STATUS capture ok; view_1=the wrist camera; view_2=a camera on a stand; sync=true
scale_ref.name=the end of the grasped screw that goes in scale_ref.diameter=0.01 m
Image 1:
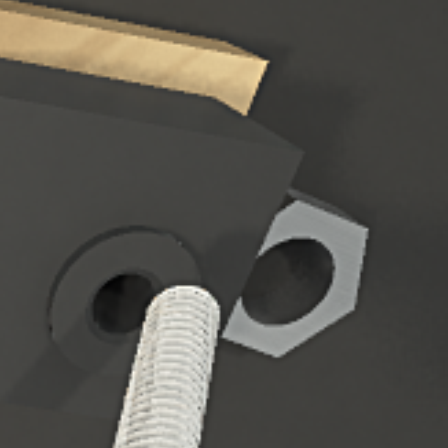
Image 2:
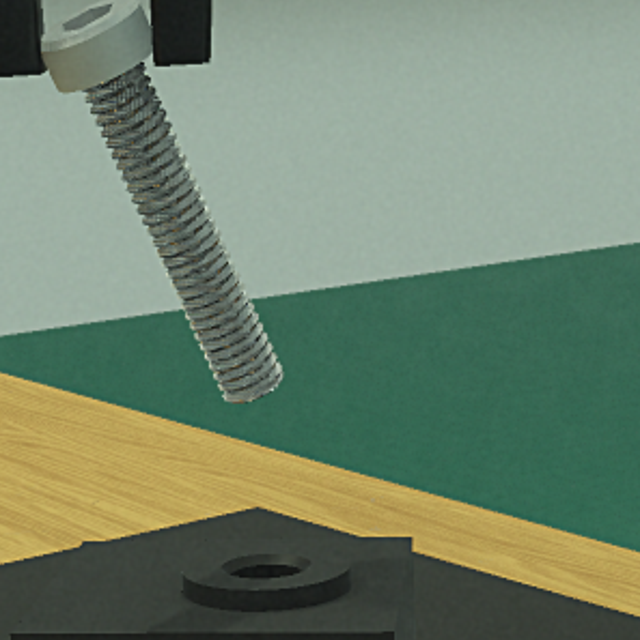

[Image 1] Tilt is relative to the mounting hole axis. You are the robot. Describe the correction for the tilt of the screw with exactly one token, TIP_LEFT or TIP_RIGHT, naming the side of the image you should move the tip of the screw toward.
TIP_LEFT
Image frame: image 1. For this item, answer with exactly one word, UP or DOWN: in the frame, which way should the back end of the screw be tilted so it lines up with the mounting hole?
UP
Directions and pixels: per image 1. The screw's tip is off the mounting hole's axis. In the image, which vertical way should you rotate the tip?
Down
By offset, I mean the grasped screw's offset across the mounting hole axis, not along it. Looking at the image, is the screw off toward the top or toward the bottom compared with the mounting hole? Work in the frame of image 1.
It's off toward the top of the image.
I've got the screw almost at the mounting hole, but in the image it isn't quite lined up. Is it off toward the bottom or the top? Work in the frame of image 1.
top
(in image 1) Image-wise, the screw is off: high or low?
High
